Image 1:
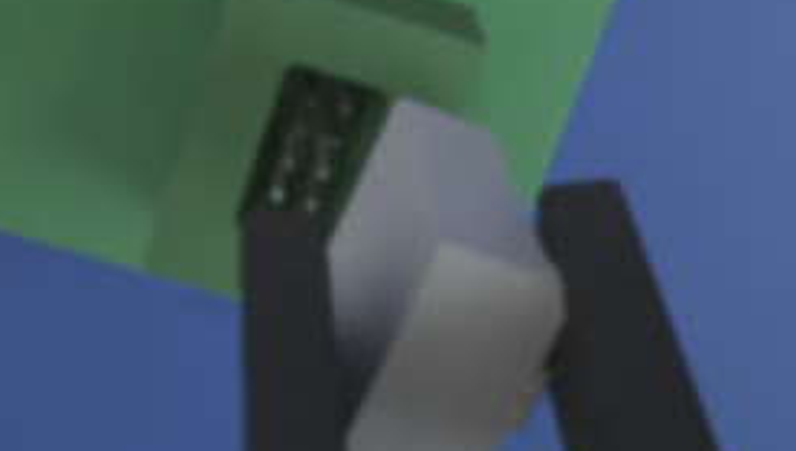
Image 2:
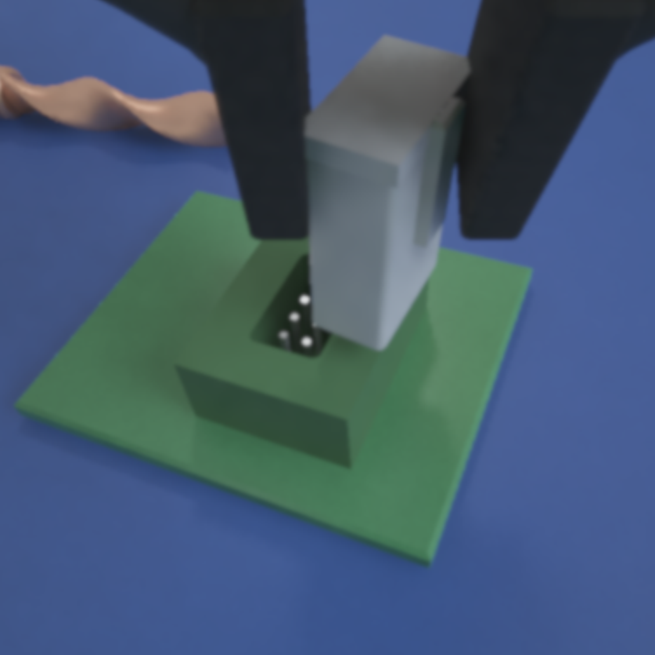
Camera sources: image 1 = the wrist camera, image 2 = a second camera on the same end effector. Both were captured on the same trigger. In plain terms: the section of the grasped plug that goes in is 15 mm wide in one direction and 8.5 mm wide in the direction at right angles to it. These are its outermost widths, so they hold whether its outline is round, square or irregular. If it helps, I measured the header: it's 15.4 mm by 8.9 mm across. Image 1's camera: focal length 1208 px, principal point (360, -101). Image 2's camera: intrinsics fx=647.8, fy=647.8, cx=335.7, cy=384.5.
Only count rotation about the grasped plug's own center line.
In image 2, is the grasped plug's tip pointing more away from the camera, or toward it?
away
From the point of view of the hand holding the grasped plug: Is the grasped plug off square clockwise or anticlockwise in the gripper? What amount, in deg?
28 degrees clockwise
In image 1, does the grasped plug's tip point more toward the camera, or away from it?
away
